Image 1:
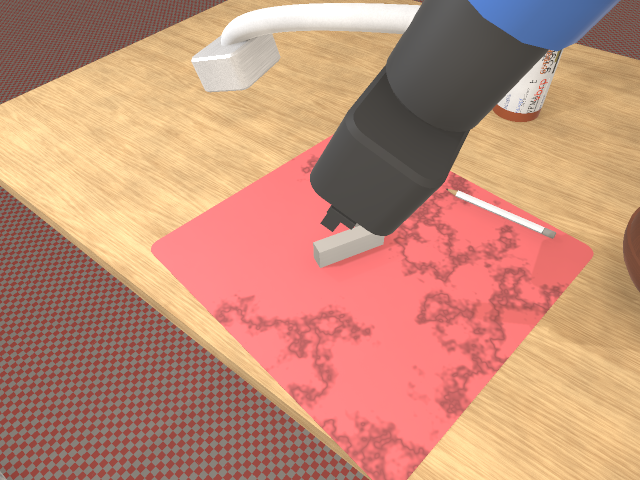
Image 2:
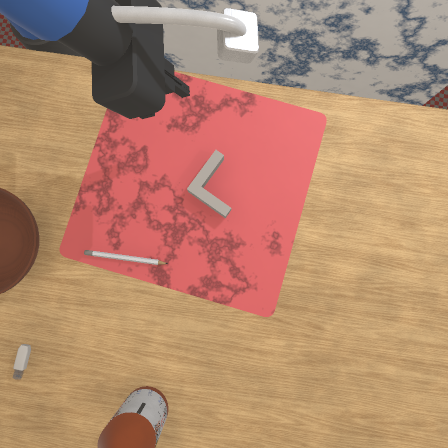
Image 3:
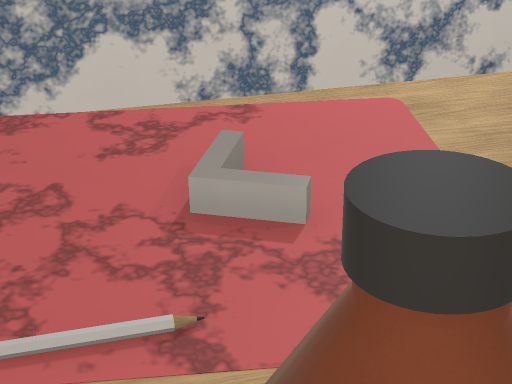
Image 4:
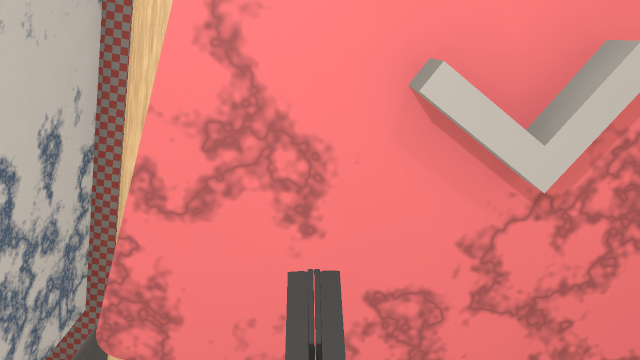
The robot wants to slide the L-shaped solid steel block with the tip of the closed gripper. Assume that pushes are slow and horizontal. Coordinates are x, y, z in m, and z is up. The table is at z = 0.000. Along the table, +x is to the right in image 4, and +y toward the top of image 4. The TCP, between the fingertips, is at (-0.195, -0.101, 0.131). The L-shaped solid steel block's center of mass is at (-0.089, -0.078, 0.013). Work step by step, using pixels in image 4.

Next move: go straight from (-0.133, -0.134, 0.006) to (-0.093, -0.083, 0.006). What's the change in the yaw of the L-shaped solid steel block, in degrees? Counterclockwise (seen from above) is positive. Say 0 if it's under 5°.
Center of mass: (529, 115)
Path: (429, 219) to (515, 123)
The line of the push goes through the center of mass.
That leaves almost no lever to turn it.
Answer: 0
